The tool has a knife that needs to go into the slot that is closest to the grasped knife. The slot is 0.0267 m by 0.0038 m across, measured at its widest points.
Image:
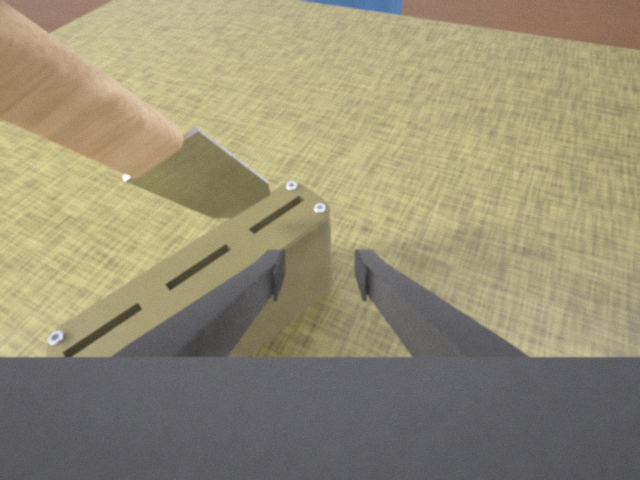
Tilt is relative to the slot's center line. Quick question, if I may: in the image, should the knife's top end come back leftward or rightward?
It should come back 22° rightward.
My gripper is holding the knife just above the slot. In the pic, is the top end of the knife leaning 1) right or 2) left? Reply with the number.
2
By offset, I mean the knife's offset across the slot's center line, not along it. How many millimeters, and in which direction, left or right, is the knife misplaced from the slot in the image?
9 mm, left
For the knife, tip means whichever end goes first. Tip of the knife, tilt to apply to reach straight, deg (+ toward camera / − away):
21°
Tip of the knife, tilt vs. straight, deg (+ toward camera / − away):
-21°
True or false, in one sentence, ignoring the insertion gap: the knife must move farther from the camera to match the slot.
True, it must move farther from the camera.
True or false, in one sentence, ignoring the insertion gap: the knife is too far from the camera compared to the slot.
False, it is not too far from the camera.
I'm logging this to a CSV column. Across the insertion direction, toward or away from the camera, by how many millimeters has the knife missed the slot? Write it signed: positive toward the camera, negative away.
4
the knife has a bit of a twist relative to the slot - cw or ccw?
cw
